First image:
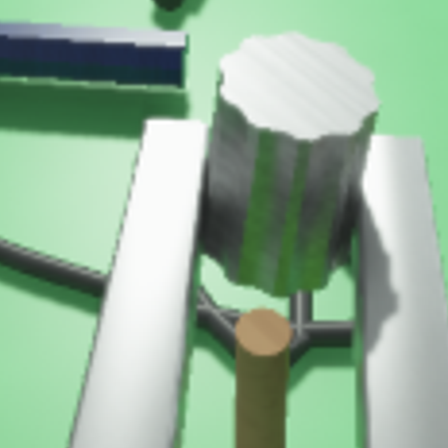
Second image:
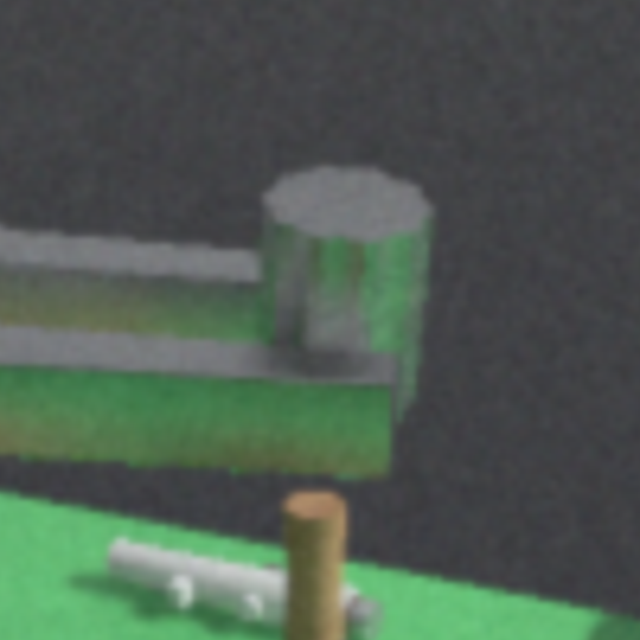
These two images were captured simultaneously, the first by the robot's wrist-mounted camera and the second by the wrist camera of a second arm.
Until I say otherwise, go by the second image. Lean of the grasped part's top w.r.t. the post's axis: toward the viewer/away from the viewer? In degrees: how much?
6° toward
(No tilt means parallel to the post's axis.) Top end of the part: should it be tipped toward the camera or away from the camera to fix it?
away
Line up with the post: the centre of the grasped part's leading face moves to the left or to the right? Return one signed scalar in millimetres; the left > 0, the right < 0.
2
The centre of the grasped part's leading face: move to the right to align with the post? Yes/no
No
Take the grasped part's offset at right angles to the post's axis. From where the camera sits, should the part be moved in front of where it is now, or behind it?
behind
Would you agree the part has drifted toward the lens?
Yes
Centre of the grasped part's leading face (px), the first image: [273, 237]
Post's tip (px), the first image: [263, 330]
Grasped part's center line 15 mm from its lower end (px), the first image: [291, 127]
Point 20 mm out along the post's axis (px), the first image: [268, 200]
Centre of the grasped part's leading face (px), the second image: [333, 393]
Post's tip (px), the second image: [315, 504]
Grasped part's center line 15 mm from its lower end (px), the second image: [343, 257]
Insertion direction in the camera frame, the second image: [-0.02, 0.87, 0.49]
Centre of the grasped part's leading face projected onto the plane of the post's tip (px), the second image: [330, 509]
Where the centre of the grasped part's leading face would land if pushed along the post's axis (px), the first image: [269, 318]
